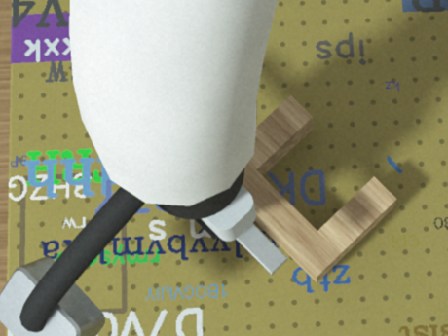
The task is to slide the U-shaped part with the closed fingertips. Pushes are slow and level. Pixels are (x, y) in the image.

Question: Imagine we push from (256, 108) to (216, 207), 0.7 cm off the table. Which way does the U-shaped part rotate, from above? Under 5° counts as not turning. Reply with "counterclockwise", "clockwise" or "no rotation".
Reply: counterclockwise
